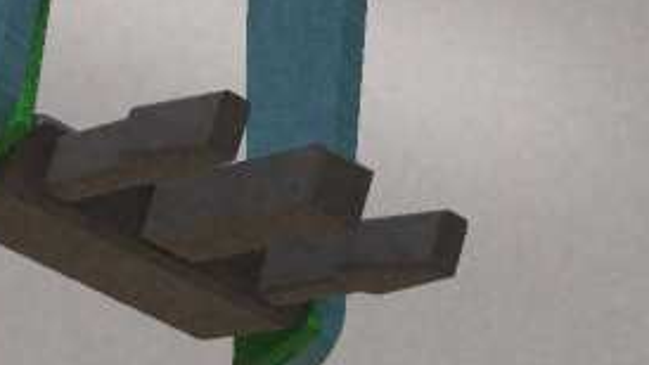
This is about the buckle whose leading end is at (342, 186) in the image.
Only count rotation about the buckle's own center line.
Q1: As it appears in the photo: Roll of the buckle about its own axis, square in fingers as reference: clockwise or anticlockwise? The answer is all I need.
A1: anticlockwise
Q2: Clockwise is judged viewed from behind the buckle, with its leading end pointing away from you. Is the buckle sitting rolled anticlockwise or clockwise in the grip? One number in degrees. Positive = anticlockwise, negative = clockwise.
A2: -8
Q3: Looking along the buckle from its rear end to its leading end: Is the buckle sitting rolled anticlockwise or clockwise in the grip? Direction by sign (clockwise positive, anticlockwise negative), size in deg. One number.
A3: 8
